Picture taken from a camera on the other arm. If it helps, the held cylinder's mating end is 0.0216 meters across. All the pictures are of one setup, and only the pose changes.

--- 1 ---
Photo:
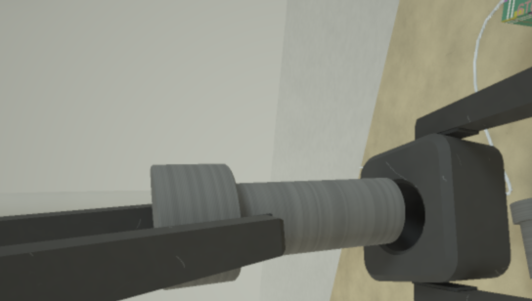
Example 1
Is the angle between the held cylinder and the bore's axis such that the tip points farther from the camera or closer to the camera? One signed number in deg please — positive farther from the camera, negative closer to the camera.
-8

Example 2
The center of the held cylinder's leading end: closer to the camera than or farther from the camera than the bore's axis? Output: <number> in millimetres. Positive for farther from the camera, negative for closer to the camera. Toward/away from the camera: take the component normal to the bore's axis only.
1.5

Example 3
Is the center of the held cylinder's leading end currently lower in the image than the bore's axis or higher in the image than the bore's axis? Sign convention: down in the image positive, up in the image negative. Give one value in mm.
-1.9
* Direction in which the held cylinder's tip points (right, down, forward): [0.91, -0.09, 0.40]

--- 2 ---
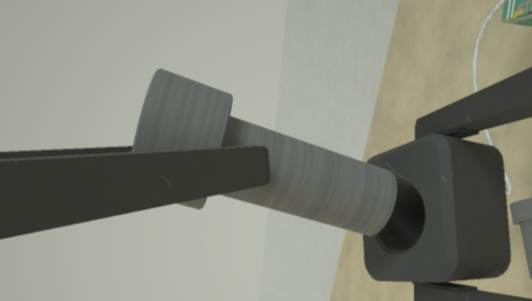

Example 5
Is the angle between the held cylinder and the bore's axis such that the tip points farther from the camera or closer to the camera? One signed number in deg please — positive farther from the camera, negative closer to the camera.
-13

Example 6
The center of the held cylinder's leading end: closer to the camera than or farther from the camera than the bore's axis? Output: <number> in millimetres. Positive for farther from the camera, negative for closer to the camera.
-0.3

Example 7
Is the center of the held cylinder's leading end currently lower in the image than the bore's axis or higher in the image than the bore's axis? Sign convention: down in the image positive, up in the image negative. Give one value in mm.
-4.2
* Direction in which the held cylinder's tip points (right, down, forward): [0.91, 0.24, 0.33]

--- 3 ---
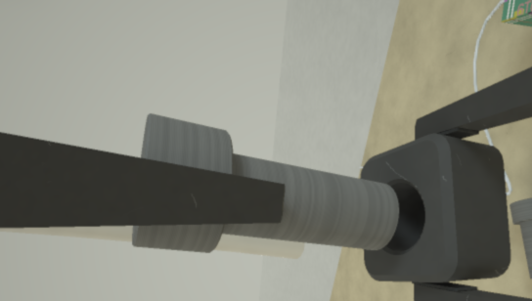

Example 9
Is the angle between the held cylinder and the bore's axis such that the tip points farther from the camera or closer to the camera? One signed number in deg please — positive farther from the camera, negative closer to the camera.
-6

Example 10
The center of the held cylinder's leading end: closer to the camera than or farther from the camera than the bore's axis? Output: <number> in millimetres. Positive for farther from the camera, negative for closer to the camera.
0.0

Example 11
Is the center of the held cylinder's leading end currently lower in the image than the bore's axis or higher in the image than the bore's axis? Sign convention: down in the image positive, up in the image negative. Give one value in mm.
0.2
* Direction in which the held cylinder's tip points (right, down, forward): [0.89, 0.11, 0.43]

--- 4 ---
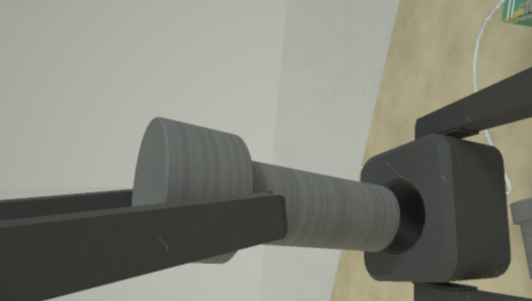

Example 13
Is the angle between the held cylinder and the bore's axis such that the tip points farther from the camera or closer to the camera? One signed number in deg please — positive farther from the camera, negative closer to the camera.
3

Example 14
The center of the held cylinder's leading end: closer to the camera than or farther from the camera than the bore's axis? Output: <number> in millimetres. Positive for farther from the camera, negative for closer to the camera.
1.8

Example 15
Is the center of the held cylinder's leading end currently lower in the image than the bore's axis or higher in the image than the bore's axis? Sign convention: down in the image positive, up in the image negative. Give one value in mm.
0.9
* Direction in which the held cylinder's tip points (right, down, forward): [0.82, 0.07, 0.57]

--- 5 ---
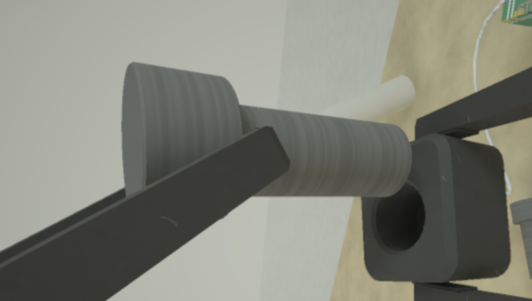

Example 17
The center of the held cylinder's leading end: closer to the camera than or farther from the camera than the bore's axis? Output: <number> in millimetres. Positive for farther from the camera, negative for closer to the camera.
-4.3

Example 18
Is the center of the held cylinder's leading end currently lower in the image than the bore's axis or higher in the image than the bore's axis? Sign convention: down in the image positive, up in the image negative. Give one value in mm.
-17.2
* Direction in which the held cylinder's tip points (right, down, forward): [0.85, -0.05, 0.52]

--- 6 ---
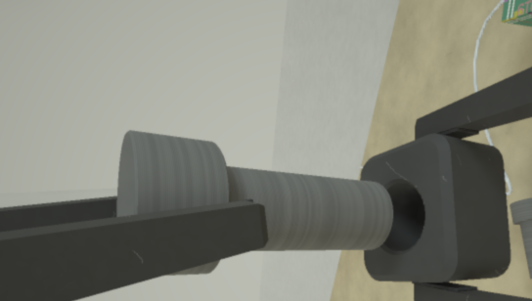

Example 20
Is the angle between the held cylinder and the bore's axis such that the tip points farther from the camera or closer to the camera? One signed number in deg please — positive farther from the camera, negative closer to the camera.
0

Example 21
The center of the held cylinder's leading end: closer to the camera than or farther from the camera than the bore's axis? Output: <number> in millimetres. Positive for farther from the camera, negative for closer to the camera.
0.0

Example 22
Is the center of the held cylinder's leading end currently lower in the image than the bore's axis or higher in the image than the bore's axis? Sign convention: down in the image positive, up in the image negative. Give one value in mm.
0.0
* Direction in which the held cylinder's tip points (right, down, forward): [0.85, 0.01, 0.52]

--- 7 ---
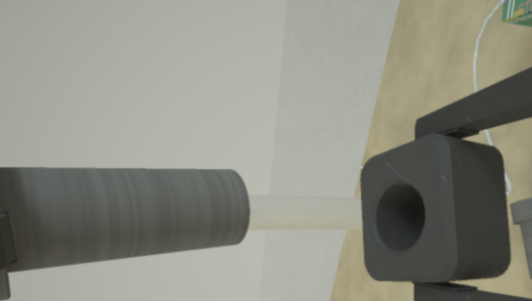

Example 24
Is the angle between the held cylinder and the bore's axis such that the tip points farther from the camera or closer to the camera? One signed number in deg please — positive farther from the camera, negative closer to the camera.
7

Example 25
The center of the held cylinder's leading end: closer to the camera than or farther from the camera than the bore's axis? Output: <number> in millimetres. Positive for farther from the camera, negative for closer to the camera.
11.2

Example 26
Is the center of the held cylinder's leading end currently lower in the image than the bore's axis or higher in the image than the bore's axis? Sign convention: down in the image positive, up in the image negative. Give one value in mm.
-0.5
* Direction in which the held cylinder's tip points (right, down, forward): [0.78, -0.09, 0.61]

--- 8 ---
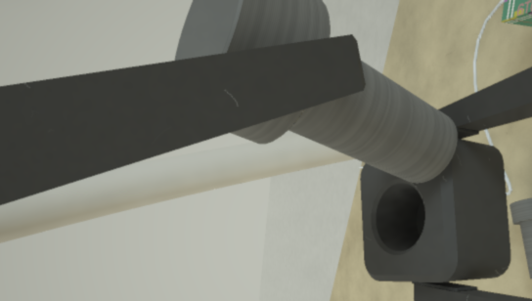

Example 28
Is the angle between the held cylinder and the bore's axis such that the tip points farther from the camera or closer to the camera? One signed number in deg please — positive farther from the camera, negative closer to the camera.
4

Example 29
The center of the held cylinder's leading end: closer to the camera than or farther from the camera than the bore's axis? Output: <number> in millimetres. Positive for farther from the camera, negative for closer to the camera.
-10.0

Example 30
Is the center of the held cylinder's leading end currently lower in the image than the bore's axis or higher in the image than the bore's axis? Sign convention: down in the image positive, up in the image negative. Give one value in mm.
-22.3
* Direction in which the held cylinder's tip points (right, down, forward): [0.78, 0.18, 0.60]
